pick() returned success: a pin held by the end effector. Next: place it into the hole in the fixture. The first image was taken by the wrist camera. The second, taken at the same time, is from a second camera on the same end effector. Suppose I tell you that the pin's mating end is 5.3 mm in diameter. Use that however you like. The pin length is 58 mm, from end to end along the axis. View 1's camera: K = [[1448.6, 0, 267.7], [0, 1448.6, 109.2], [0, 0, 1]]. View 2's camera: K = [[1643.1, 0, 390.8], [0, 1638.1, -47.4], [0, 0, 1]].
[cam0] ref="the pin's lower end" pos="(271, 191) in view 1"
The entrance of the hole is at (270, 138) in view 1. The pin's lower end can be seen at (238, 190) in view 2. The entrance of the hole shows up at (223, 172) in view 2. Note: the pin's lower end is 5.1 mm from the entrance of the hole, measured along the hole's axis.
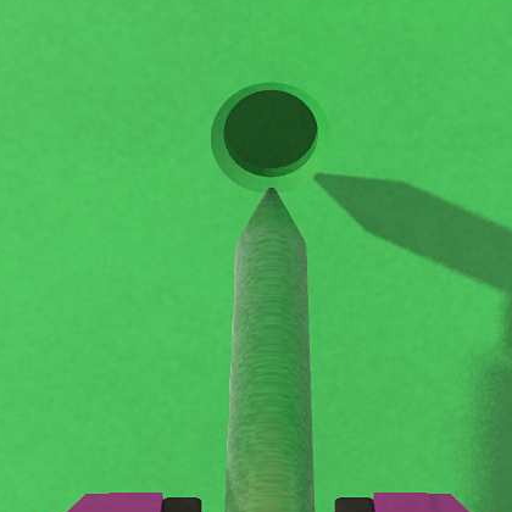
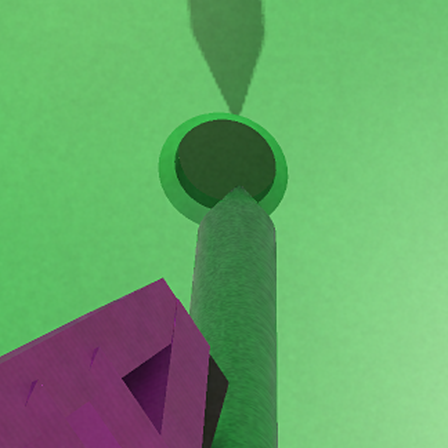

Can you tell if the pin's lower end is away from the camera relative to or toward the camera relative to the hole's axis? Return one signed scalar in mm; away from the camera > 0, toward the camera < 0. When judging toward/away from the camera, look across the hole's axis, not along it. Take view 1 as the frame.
2.3
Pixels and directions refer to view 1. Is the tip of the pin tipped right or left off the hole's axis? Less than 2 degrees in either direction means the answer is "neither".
neither
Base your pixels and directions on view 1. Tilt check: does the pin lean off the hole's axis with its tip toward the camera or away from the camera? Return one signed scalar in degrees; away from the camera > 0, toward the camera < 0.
-8.9
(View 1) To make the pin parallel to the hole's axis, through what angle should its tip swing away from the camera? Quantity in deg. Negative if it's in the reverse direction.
8.9
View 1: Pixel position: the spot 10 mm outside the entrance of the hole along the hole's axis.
(271, 190)
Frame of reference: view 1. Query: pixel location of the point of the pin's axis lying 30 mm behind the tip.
(270, 465)
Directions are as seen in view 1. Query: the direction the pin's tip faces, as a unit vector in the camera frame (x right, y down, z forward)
[0.00, -0.50, 0.86]
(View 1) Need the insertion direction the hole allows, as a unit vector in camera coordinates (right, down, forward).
[0.00, -0.37, 0.93]
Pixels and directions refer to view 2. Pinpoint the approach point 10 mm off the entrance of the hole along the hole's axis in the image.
(199, 236)
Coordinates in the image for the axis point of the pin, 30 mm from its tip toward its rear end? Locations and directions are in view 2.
(228, 408)
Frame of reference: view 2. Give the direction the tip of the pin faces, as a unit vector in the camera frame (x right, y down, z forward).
[-0.07, -0.25, 0.96]
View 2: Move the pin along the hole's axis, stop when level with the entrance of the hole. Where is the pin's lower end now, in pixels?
(249, 158)
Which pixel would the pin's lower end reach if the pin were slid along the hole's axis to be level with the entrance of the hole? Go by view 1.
(271, 165)
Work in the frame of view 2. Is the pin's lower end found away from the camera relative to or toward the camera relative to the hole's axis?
Toward
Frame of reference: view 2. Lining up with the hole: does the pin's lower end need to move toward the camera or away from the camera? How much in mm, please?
Away, 1.8 mm
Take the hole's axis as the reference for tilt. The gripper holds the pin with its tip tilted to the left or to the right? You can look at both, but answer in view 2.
The tip is tilted to the left.
